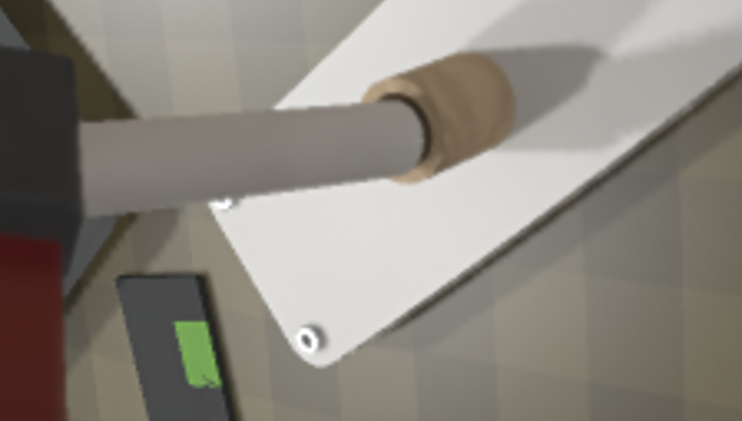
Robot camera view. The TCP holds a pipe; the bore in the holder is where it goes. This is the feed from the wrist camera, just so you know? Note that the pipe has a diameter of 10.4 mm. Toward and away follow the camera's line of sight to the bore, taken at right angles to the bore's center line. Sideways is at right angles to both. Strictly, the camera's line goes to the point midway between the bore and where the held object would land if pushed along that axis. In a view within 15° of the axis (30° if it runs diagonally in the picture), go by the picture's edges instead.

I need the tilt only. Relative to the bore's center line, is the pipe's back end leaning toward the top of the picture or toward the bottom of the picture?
Up
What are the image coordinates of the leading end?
(392, 138)
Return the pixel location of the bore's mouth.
(399, 131)
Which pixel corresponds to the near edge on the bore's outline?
(428, 119)
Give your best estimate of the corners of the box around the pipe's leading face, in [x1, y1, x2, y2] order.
[363, 100, 422, 177]
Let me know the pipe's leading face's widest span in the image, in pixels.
77 px
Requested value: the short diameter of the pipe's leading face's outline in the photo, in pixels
59 px
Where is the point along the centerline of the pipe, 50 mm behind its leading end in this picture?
(111, 167)
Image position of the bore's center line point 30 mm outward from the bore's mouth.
(252, 190)
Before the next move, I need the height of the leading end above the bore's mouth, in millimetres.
2.5 mm
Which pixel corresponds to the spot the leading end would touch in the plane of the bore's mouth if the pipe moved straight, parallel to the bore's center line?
(403, 134)
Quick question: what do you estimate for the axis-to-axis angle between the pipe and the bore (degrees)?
10°
